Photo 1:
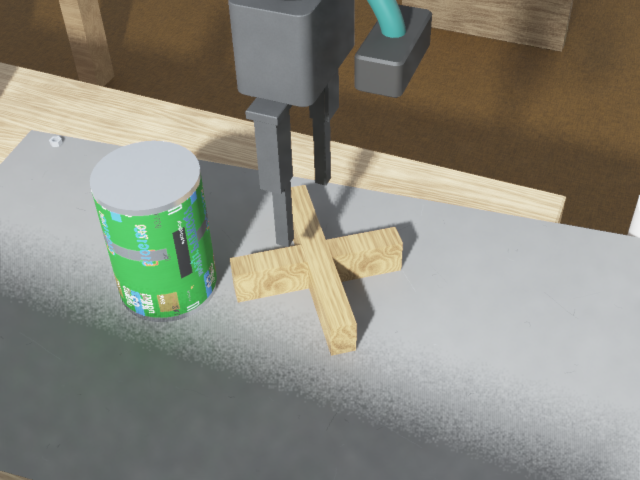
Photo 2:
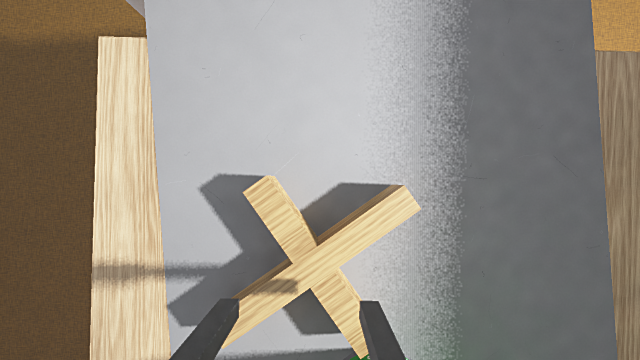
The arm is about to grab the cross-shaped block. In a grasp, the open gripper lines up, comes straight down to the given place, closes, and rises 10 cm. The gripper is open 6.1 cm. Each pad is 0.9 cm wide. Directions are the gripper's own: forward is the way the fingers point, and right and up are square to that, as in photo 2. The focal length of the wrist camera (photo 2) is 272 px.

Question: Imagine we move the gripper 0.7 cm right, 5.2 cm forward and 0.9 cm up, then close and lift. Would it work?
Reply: Yes.

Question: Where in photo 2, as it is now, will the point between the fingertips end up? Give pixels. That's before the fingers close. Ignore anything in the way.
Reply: [315, 260]

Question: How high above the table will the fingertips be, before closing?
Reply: 0.8 cm

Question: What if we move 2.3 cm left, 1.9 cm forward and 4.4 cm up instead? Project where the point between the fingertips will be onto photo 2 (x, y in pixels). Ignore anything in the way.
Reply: [264, 216]

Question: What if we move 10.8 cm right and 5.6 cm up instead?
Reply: [511, 200]
